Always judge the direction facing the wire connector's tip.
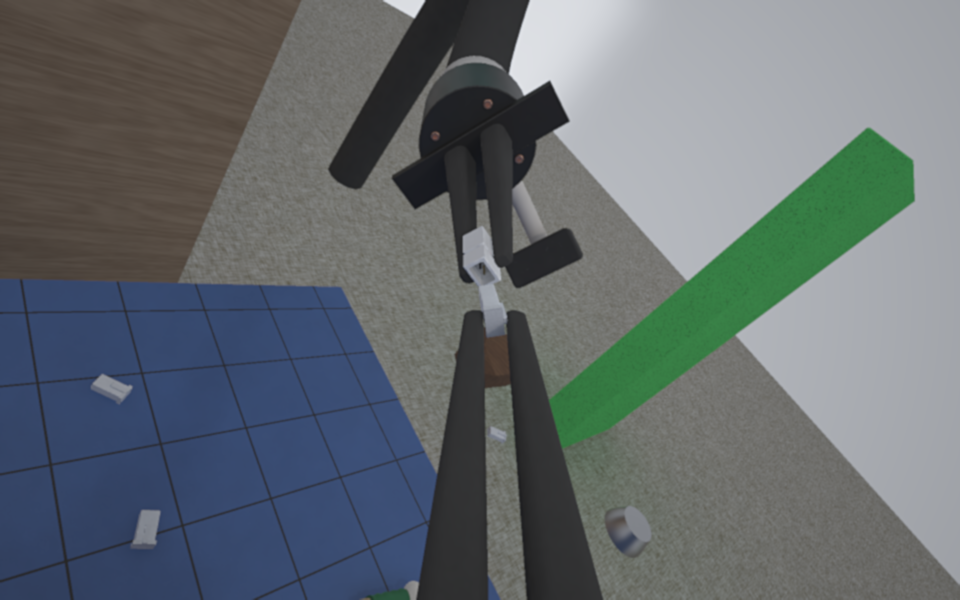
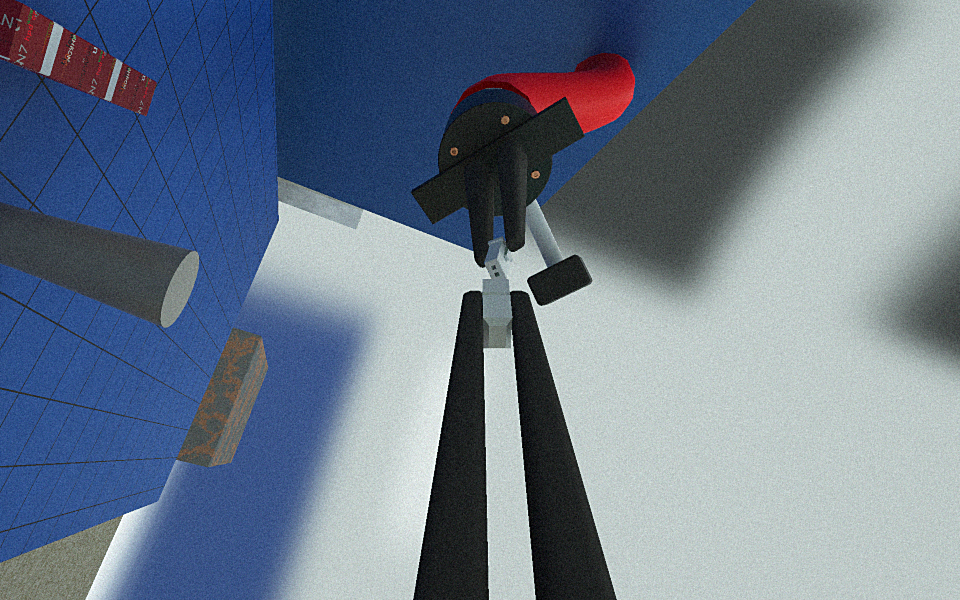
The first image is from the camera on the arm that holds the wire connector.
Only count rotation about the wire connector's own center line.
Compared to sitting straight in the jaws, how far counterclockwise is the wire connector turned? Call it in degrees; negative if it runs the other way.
-7
